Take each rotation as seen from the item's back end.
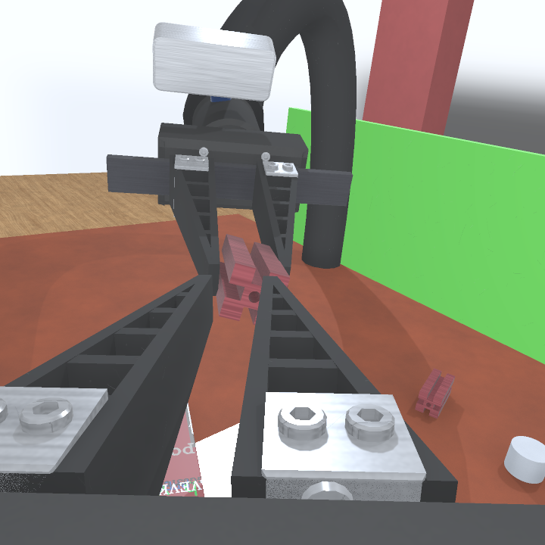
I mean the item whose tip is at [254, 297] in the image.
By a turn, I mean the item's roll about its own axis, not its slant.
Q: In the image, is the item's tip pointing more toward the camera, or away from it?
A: Toward
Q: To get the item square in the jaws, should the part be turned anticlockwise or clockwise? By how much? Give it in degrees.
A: 13° clockwise
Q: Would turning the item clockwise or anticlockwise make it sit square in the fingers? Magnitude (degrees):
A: 13° clockwise
